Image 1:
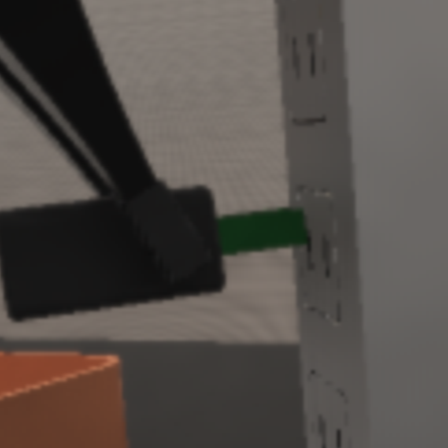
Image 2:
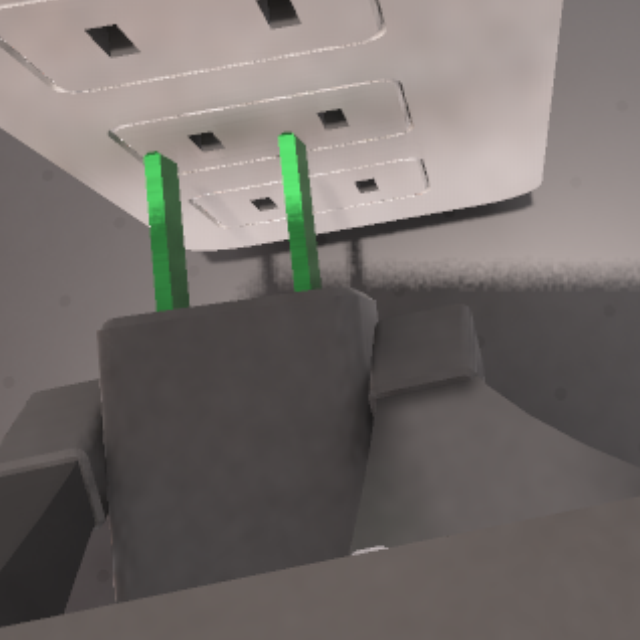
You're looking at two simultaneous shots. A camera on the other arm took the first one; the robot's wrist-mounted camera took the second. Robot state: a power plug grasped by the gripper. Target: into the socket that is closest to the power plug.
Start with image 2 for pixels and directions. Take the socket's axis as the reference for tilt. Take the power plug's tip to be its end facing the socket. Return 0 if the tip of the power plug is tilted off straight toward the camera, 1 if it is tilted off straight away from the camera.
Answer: 0
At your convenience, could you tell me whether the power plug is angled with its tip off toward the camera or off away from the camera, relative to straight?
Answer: Toward
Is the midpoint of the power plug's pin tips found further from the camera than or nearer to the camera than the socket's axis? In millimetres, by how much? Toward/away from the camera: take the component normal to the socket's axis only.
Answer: 4 mm nearer
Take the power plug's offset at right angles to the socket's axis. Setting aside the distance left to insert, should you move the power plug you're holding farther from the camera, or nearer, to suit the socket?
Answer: Farther
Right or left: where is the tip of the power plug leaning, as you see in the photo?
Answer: right
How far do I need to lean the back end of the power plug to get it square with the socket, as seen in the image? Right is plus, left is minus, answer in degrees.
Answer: 2°
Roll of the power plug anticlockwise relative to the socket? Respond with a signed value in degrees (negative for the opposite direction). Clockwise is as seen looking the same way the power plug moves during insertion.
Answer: 2
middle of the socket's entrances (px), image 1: [317, 253]
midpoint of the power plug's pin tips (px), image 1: [299, 225]
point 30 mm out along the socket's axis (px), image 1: [140, 268]
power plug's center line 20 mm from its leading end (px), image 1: [183, 240]
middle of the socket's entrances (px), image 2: [270, 130]
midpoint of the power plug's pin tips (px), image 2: [226, 146]
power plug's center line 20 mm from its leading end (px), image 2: [246, 360]
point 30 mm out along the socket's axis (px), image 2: [312, 442]
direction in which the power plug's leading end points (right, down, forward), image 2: [-0.13, -0.96, 0.25]
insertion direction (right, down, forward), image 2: [-0.17, -0.94, 0.30]
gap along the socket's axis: 2 mm
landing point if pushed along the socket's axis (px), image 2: [223, 125]
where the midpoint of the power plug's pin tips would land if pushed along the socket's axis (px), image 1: [310, 224]
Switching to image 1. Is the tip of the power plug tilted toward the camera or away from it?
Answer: toward
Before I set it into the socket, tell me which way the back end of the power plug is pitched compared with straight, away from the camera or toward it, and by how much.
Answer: Away from the camera by 2°
